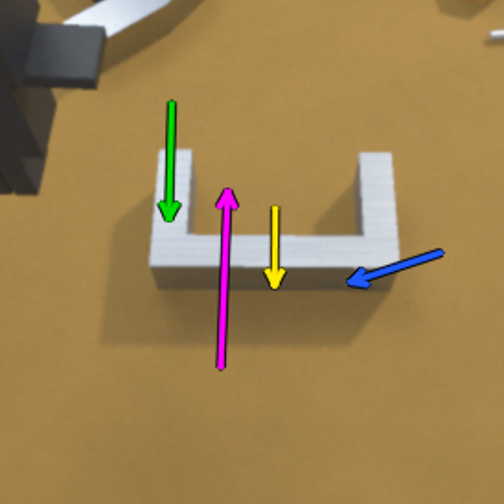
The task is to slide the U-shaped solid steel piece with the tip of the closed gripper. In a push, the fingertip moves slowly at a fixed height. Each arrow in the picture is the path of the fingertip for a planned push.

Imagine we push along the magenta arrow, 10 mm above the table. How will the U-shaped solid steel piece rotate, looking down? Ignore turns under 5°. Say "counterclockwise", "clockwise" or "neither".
clockwise
